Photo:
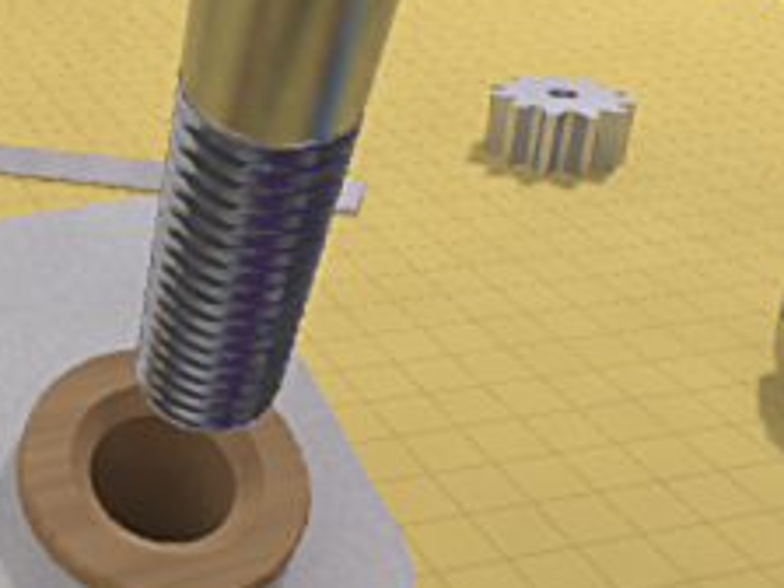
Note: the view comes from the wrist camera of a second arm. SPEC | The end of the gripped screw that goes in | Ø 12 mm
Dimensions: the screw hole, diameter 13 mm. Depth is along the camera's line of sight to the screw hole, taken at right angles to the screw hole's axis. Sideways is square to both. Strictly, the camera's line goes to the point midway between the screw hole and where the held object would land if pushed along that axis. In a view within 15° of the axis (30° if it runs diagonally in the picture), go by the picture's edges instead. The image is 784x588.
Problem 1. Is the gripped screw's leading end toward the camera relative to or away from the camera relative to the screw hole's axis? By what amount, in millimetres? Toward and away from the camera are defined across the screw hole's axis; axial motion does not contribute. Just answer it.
2.5 mm away
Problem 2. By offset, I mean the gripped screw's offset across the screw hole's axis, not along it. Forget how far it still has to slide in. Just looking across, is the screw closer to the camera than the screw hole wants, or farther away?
farther away
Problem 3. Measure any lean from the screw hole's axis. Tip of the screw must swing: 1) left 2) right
1
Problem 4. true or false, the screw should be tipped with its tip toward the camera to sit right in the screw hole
true
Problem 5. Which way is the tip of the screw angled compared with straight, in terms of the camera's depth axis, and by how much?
Away from the camera, 5°
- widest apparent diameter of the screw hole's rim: 153 px
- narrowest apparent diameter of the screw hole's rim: 124 px
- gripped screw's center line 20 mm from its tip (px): (244, 209)
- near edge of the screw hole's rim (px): (142, 525)
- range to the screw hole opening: 11.4 cm
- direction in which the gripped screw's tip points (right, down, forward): [-0.07, 0.57, 0.82]
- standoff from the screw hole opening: 10.1 mm
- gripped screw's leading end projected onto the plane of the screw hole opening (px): (177, 443)
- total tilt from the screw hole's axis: 8°
